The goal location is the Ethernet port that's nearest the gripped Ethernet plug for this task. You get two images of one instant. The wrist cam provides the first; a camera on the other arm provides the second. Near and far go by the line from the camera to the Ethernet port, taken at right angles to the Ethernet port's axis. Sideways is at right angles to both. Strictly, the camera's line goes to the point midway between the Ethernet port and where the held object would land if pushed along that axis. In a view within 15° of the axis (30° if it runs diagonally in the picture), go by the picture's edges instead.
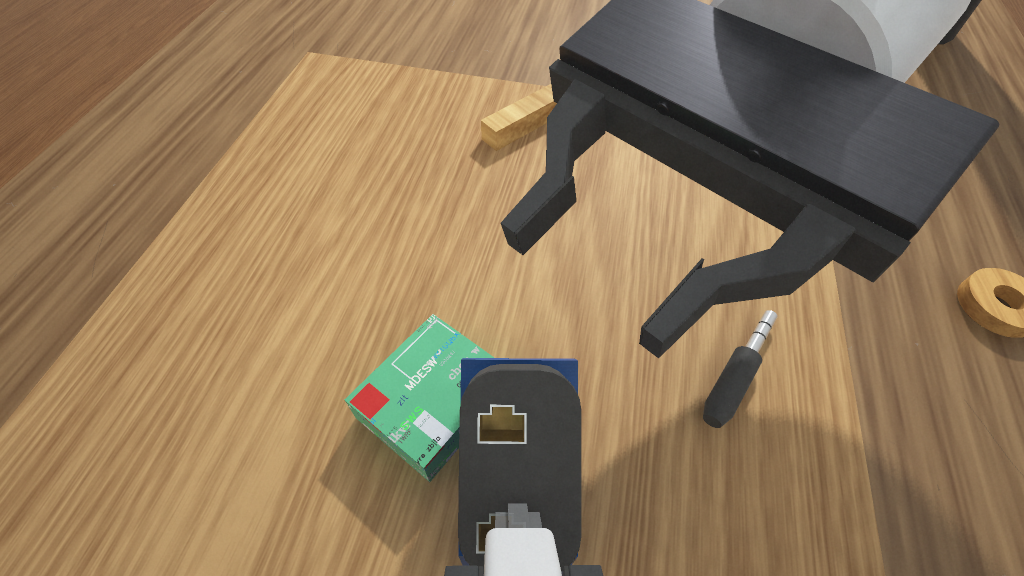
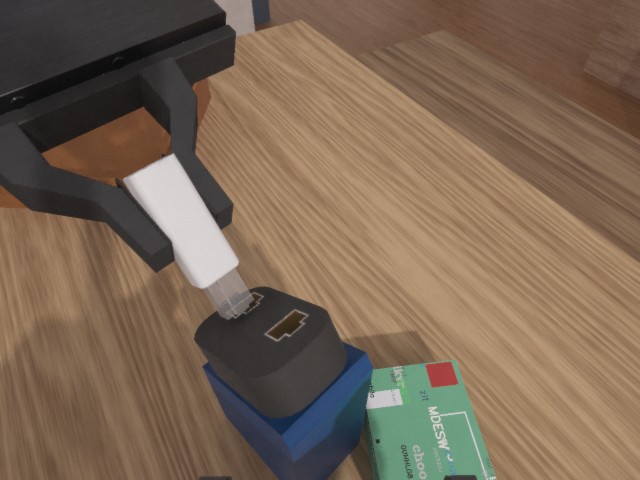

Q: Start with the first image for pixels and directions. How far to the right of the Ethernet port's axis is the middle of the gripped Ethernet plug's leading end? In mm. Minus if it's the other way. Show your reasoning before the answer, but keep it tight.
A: Tip at (517, 524), Ethernet port at (501, 537)
Gap along the axis ≈ 2.9 mm
Pushed straight in, it lands at (517, 519)
Its miss has a component of 16.2 px right
Scale that way ≈ 3.72 px/mm
Offset = 16.2 / 3.72 = 4.4 mm
So: 4.4
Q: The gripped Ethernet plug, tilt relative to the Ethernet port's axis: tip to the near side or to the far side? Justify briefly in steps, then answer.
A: Tip at (517, 524)
20 mm back along its center line: (520, 565)
If it were straight, that would be at (519, 559)
The difference has a component of 6.2 px to the far side
At about 4.56 px/mm, that's 6.2 / 4.56 = 1.4 mm
Its tail end leans asin(1.4 / 20) = 4° that way, so its tip points to the near side
So: near side
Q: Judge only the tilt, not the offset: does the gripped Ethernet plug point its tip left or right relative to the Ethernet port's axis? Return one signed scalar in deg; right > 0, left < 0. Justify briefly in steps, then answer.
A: Tip at (517, 524)
20 mm back along its center line: (520, 565)
If it were straight, that would be at (519, 559)
The difference has a component of 1.4 px right
At about 4.44 px/mm, that's 1.4 / 4.44 = 0.3 mm
Its tail end leans asin(0.3 / 20) = 1° that way, so its tip points left
So: -1
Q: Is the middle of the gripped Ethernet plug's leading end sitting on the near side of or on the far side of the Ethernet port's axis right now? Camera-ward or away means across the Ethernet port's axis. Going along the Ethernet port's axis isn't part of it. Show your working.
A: The first image: tip at (517, 524), Ethernet port at (501, 537)
The second image: tip at (237, 308), Ethernet port at (245, 304)
Let g be the gap along the axis, d the offset away from the first image's camera, and s the offset to the right in the first image
s ≈ 4.3 mm
In the first image it looks -3.4 mm out along the axis: 0.38 g + 0.92 d - 0.03 s = -3.4
In the second image it looks 0.1 mm out along the axis: 0.9 g + 0.42 d - 0.13 s = 0.1
Solving: g = 3.0 mm, d = -4.8 mm
So: near side
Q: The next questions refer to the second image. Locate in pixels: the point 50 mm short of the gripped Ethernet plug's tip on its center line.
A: (159, 184)
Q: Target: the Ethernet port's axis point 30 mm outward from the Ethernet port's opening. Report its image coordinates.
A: (206, 236)
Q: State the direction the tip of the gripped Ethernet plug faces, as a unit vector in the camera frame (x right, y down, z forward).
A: [0.42, 0.84, 0.35]
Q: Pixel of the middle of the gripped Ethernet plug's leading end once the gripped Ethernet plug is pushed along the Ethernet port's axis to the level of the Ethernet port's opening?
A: (241, 314)
